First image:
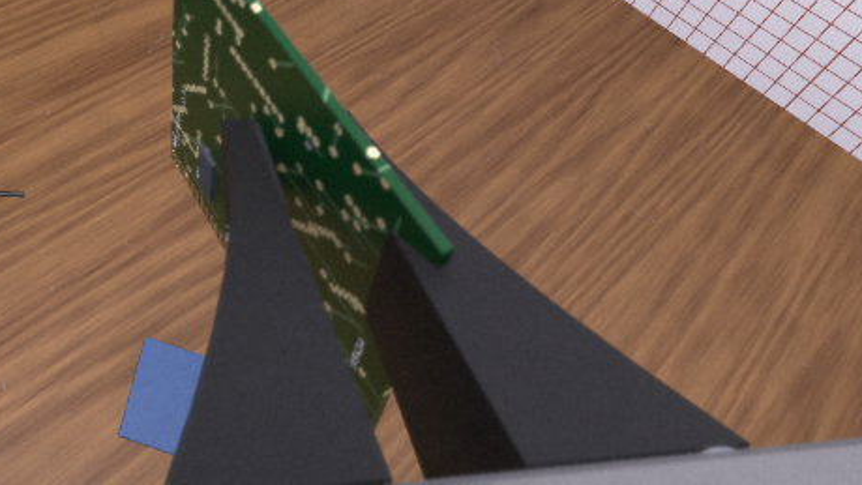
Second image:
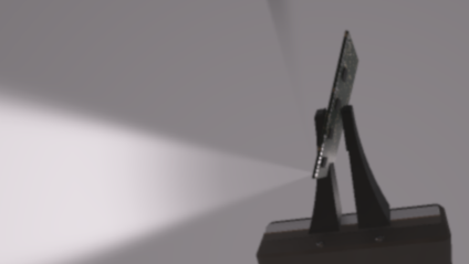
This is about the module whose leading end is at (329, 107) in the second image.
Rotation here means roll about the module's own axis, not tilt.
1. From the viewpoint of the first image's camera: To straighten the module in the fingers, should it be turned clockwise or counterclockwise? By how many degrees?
20.4 deg clockwise
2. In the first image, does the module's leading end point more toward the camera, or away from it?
Away
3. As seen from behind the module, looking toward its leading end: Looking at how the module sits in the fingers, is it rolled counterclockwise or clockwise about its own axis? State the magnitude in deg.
20.4 deg counterclockwise
